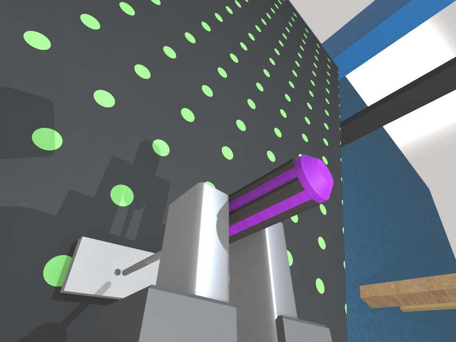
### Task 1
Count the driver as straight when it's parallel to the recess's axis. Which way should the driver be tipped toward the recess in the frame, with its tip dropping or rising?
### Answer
rising

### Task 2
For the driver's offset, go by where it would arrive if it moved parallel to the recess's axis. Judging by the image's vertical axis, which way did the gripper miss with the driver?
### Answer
Down

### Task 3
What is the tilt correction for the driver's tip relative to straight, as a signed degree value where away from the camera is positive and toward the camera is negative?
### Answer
+6°

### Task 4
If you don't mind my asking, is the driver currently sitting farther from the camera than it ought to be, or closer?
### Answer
closer

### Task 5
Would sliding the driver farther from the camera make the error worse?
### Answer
No
